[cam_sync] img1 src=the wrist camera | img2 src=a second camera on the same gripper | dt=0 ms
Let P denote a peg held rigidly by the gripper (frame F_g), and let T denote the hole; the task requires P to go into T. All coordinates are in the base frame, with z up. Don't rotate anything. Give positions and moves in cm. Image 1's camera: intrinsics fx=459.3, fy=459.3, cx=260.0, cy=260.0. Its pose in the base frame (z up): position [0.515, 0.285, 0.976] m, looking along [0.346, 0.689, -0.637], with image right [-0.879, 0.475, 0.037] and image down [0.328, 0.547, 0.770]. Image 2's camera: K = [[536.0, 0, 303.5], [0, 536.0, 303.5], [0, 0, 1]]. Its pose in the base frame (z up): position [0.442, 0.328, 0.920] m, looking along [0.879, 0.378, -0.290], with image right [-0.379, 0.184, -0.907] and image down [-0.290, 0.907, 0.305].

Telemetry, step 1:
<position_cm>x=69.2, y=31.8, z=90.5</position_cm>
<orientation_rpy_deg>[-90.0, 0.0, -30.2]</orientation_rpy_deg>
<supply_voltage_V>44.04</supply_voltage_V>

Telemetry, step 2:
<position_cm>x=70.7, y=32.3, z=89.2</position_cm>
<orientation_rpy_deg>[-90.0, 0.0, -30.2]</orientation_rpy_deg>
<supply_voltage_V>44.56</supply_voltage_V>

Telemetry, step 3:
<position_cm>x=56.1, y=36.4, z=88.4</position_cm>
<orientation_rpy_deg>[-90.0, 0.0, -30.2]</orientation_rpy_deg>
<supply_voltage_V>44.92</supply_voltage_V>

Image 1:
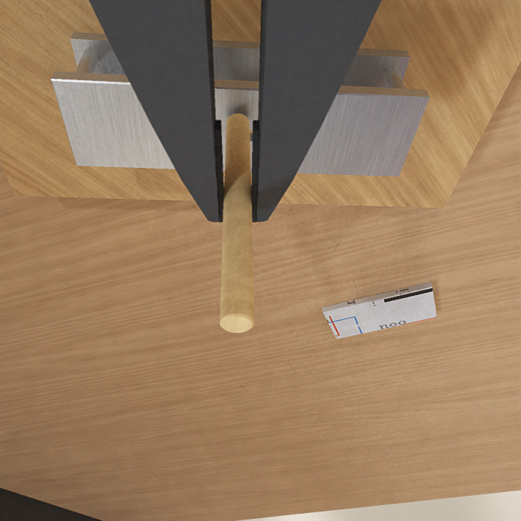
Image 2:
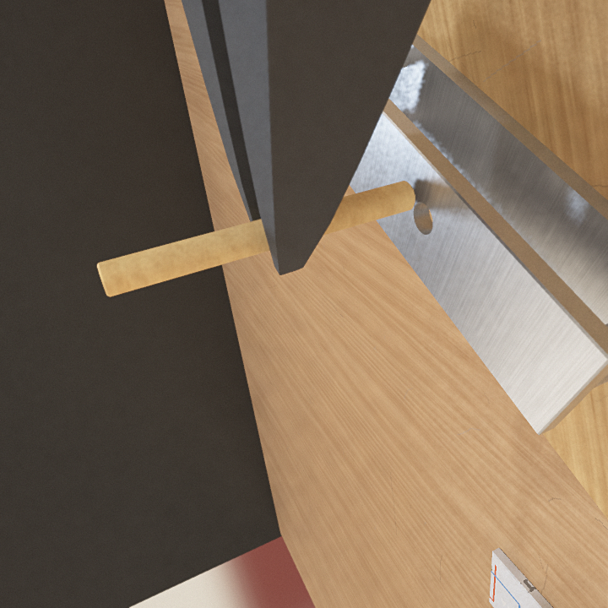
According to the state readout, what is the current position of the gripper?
x=56.1, y=36.4, z=88.4
